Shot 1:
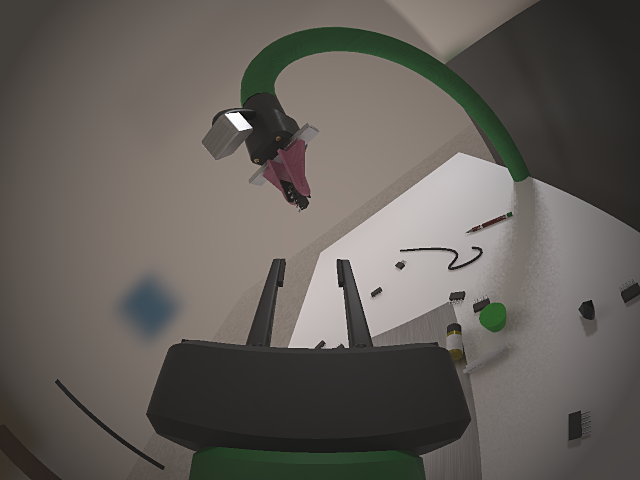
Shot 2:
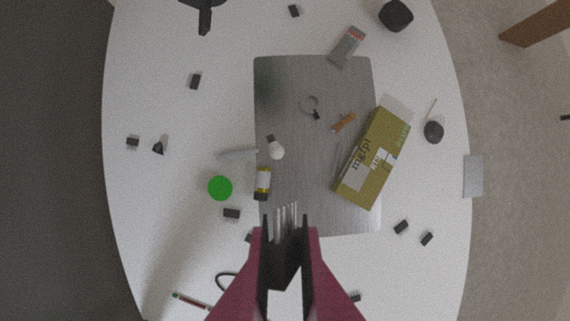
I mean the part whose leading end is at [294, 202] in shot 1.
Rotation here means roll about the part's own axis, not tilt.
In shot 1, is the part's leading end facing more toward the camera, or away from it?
Toward
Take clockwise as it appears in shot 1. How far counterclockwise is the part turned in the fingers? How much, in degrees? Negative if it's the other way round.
-15
